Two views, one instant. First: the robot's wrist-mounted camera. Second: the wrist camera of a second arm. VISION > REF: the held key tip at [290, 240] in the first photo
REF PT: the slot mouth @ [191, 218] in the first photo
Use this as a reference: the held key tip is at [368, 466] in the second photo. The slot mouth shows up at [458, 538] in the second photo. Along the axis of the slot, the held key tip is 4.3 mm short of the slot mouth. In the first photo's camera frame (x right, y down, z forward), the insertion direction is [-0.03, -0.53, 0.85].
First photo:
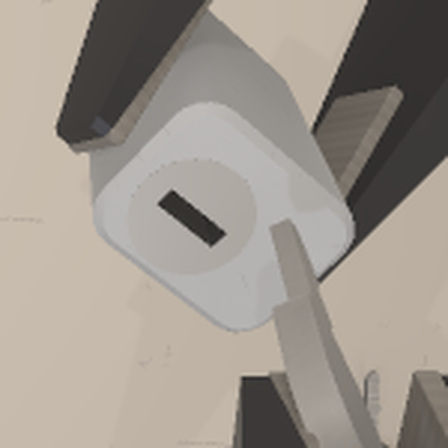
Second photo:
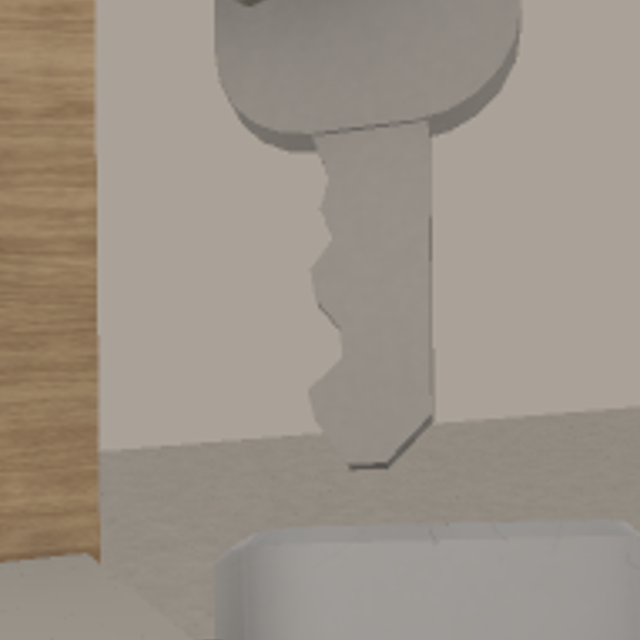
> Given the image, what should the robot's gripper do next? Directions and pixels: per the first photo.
Swing the held key's back end 2° right, pivoting on its tip. Roll it 21° counterclockwise, as seen from its back end. Shift the held key 9.4 mm left and 3.7 mm toward the camera. Then slide it straight in.
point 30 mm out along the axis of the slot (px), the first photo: [227, 379]
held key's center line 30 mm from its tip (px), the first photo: [339, 409]
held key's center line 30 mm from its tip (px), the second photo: [364, 26]
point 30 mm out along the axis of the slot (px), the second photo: [438, 123]
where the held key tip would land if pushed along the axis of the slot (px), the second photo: [370, 532]
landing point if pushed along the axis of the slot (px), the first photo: [283, 221]

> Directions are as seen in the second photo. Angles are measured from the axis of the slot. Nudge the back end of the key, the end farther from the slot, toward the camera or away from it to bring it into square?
Toward the camera

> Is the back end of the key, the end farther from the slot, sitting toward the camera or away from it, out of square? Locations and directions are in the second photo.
Away from it
